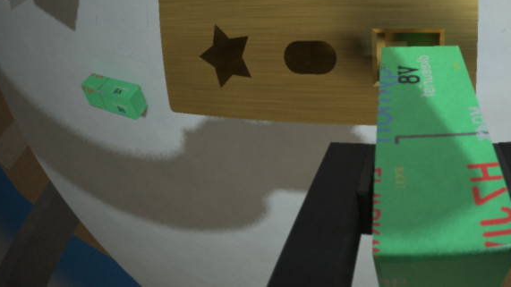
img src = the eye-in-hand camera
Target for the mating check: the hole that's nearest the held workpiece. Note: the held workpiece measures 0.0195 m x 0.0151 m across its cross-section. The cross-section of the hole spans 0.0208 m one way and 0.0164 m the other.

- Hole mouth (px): (408, 58)
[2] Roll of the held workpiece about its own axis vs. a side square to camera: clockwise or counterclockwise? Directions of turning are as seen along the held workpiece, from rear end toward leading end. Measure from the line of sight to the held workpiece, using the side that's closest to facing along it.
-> Clockwise
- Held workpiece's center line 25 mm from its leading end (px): (427, 133)
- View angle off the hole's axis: 11°
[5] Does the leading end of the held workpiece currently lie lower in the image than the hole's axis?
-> No
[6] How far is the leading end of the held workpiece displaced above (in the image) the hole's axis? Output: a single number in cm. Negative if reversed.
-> 0.08
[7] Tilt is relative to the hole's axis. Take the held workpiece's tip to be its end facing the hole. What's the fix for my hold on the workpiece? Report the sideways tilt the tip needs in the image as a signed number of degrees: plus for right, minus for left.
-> 4°
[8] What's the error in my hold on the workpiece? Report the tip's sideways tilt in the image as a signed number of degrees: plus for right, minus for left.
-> -4°
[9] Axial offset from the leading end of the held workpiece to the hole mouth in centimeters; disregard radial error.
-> Can't tell exactly when looking along the axis: probably 1.30 to 2.50 cm. A look from the side would settle it.
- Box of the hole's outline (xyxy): [376, 33, 440, 82]
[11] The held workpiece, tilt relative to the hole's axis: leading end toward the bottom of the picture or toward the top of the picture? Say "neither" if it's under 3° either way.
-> Up
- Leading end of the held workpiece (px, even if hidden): (419, 70)
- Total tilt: 19°
